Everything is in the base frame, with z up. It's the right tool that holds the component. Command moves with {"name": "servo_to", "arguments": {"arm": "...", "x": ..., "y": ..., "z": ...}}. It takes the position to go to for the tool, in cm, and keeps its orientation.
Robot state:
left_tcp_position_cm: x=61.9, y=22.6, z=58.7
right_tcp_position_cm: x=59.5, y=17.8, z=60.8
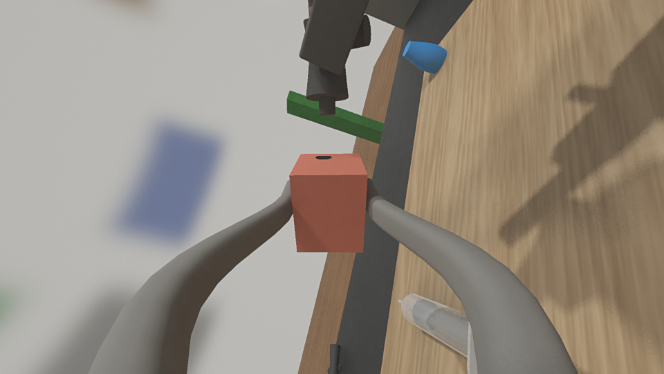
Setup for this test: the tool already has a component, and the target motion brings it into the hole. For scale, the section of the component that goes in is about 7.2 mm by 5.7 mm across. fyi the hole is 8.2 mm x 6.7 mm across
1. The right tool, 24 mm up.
{"name": "servo_to", "arguments": {"arm": "right", "x": 59.5, "y": 17.8, "z": 63.2}}
